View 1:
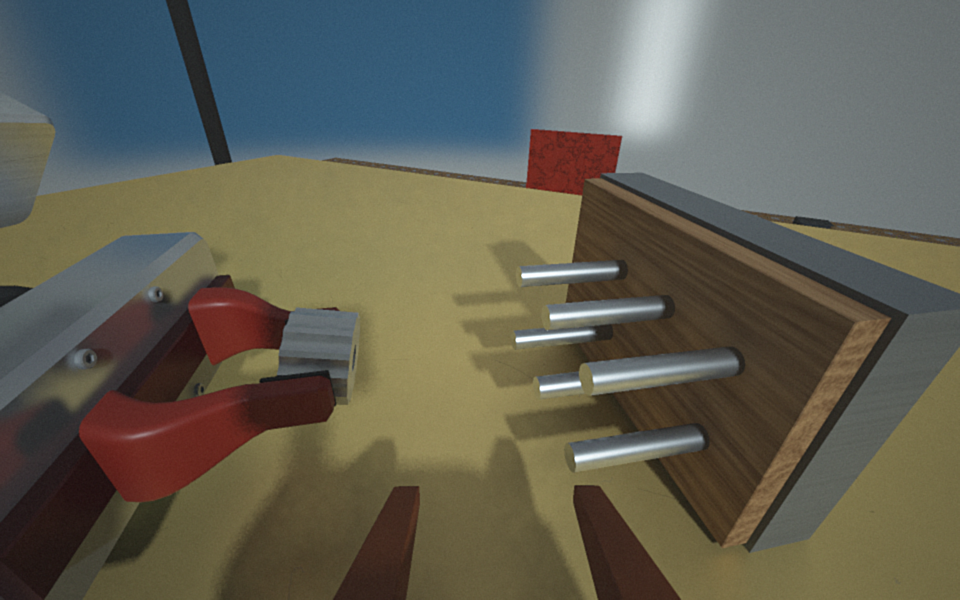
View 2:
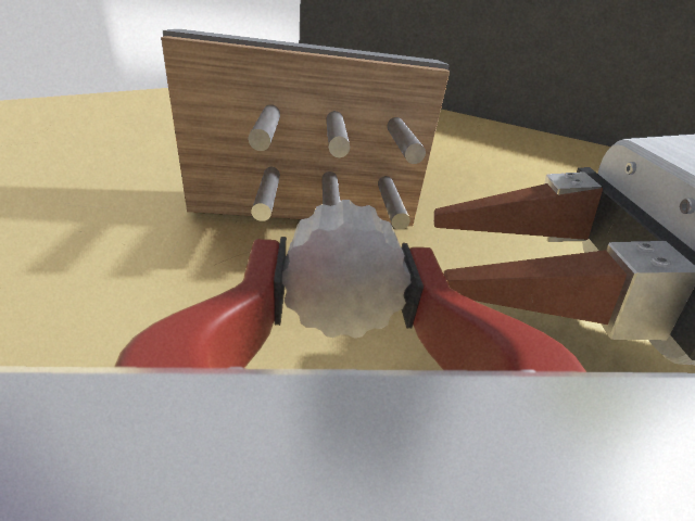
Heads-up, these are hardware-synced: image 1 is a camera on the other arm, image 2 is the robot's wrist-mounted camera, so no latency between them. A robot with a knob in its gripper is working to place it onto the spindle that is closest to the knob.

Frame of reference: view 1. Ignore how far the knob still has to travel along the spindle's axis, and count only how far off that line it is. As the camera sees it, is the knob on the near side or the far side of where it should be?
the far side

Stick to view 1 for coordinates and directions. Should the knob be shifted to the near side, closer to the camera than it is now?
Yes

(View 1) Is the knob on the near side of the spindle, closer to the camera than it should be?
No

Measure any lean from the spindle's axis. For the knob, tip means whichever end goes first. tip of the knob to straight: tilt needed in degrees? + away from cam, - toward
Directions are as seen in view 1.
-2°

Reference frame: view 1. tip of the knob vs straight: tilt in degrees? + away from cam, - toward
+2°

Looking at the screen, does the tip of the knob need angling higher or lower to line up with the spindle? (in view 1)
Higher

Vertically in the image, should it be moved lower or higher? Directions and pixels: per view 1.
Higher

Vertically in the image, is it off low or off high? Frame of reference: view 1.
Low
